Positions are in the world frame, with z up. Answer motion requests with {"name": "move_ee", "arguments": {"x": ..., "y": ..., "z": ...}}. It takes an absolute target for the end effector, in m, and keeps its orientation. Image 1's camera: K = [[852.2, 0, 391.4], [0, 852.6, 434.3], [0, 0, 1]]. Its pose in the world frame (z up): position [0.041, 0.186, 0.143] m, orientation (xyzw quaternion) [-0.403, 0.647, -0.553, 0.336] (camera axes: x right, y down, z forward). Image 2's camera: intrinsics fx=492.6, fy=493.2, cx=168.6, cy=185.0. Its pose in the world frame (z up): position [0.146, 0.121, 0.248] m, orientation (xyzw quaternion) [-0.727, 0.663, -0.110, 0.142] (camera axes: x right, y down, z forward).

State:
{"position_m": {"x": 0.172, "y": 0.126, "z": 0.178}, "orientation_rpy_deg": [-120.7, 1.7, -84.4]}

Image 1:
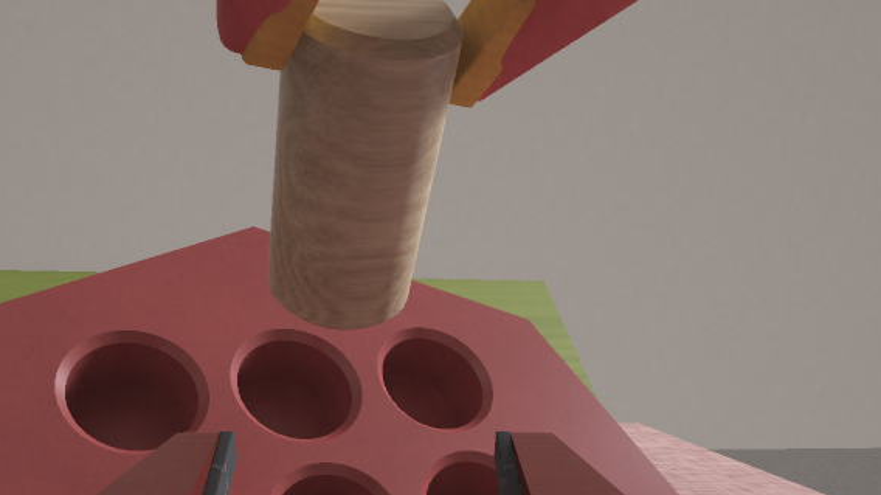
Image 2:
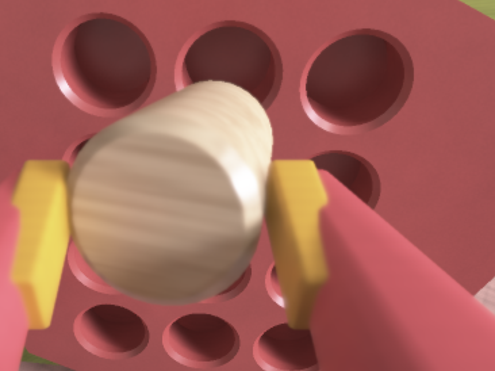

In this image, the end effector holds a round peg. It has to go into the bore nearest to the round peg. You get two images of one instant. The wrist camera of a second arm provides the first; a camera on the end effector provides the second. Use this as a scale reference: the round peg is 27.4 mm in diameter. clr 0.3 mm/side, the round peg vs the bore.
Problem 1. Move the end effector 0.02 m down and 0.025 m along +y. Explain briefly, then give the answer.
Now at {"x": 0.172, "y": 0.126, "z": 0.178}
Move by {"x": 0.000, "y": 0.025, "z": -0.020}
x: 0.172 + 0.000 = 0.172
y: 0.126 + 0.025 = 0.151
z: 0.178 - 0.020 = 0.158
=> {"name": "move_ee", "arguments": {"x": 0.172, "y": 0.151, "z": 0.158}}
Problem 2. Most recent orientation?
[-120.7, 1.7, -84.4]
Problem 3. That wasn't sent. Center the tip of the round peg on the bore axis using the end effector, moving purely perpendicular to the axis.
{"name": "move_ee", "arguments": {"x": 0.174, "y": 0.122, "z": 0.181}}
